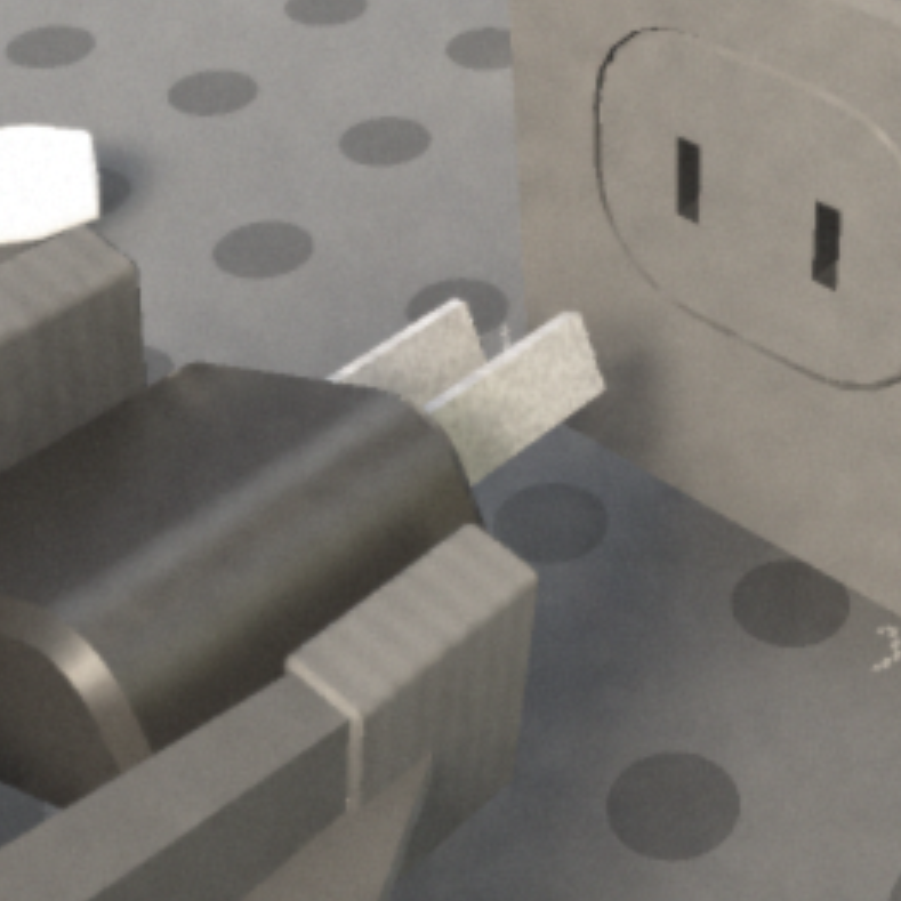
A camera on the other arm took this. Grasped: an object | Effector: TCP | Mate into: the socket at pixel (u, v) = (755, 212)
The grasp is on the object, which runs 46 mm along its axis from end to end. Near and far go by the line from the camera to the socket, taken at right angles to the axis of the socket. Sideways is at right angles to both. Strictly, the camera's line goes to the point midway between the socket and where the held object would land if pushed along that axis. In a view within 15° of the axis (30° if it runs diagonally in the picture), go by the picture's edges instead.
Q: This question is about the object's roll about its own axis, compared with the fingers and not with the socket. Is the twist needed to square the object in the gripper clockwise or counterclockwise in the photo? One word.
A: clockwise
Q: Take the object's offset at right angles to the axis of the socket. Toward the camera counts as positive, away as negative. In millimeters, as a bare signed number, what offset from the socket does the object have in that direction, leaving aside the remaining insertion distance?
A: -16.1
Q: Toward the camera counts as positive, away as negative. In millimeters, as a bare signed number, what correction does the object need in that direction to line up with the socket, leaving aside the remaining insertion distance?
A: 16.1
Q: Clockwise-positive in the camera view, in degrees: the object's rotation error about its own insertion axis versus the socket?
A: -22.4°
